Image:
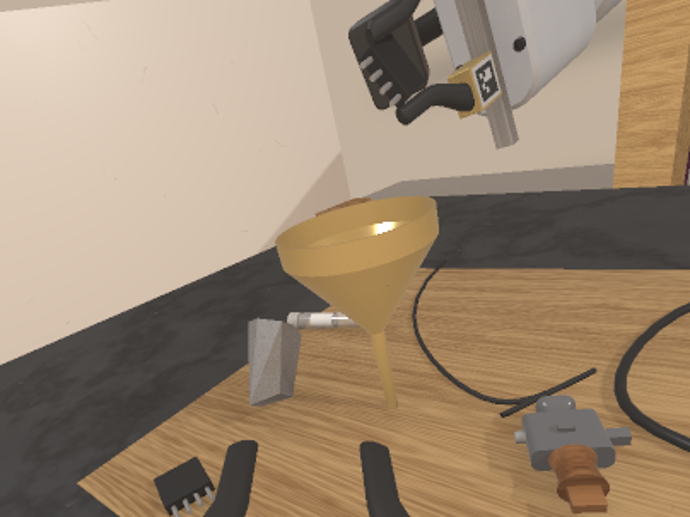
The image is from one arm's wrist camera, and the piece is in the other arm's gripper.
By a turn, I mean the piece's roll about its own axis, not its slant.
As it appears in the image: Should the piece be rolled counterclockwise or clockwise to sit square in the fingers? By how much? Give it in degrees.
clockwise, 18.3°
